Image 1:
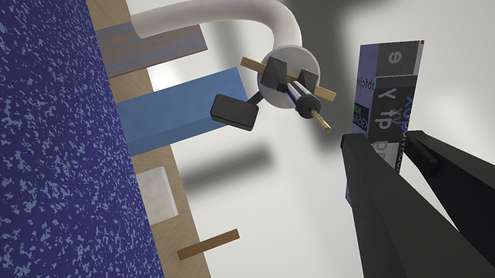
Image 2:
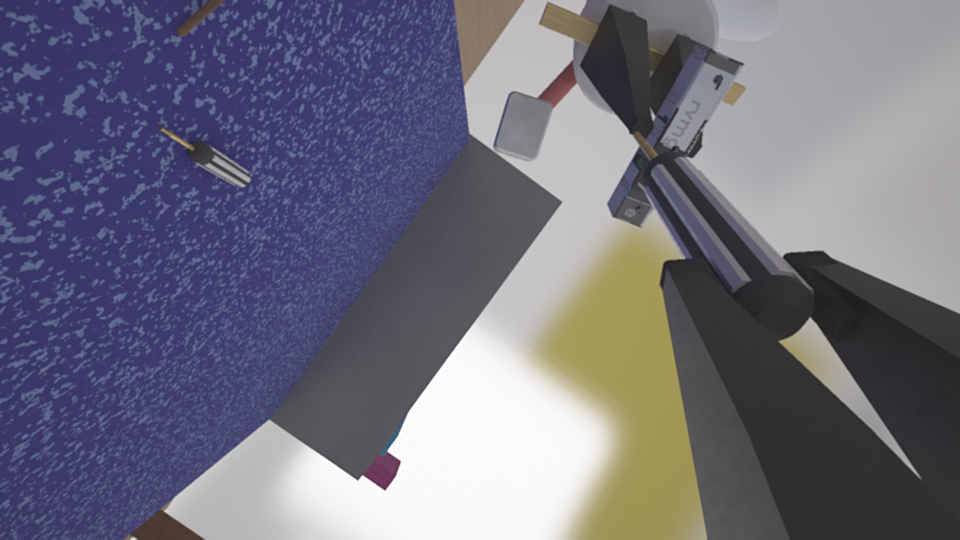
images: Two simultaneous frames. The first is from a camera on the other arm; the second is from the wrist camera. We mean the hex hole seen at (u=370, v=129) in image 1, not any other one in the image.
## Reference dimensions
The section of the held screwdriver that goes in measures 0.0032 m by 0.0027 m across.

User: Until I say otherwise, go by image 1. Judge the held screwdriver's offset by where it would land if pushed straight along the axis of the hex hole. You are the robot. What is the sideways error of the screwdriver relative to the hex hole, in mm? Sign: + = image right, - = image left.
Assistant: -18 mm

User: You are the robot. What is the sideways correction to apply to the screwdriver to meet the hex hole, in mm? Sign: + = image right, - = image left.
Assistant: +18 mm

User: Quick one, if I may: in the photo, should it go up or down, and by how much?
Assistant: Up, 1 mm

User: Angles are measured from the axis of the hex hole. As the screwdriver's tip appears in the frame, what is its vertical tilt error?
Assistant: Tip tilted down

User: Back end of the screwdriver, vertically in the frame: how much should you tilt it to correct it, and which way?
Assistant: 2°, down

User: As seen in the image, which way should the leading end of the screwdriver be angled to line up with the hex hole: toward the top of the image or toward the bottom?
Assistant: top
